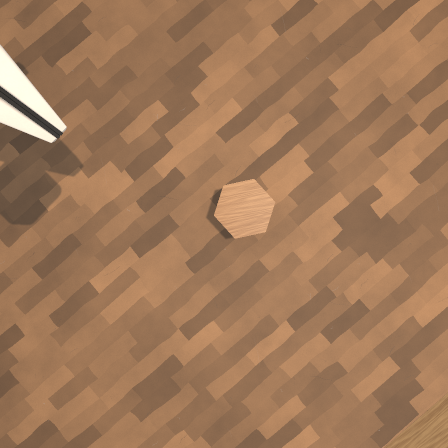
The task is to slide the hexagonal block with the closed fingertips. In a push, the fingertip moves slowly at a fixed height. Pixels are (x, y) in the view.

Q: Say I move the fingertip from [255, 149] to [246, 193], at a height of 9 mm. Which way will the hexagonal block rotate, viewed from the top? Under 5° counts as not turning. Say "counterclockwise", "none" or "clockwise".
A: none
